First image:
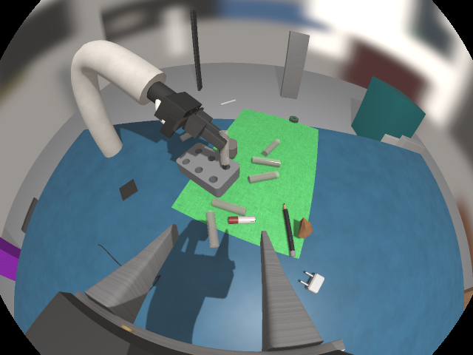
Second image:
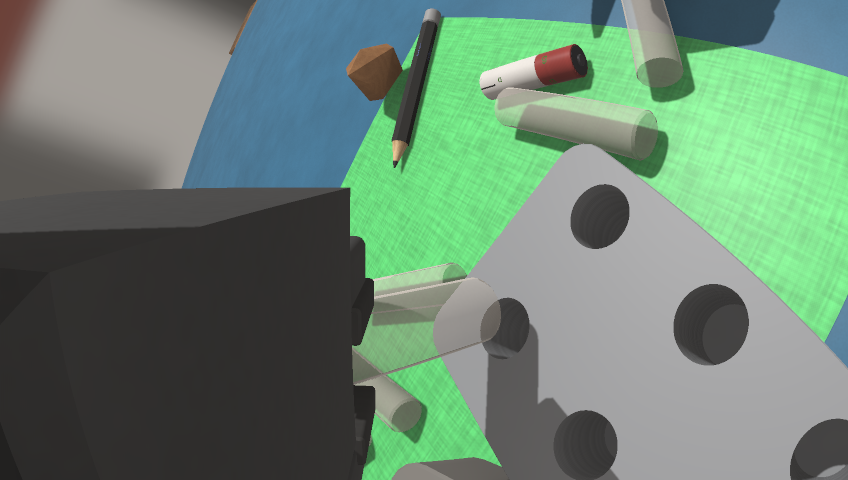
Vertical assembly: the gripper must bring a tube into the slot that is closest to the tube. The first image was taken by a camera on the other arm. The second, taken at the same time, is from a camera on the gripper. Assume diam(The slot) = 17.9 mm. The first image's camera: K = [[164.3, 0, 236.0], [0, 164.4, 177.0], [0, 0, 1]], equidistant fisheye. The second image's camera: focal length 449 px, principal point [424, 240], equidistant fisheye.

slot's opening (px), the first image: [225, 166]
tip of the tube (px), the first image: [225, 163]
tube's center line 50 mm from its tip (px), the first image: [224, 140]
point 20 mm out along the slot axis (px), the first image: [225, 160]
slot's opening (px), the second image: [503, 328]
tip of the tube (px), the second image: [478, 309]
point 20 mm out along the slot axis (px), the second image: [455, 318]
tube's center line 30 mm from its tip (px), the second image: [385, 334]
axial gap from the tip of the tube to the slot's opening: 14 mm
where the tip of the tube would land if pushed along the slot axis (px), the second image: [509, 316]
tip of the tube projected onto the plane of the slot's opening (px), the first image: [225, 167]

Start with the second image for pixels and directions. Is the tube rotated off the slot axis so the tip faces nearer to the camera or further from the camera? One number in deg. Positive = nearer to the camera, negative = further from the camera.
-1.2

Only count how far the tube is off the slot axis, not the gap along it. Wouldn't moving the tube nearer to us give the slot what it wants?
No

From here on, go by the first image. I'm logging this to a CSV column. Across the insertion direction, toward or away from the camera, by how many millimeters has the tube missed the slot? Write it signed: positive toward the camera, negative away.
3
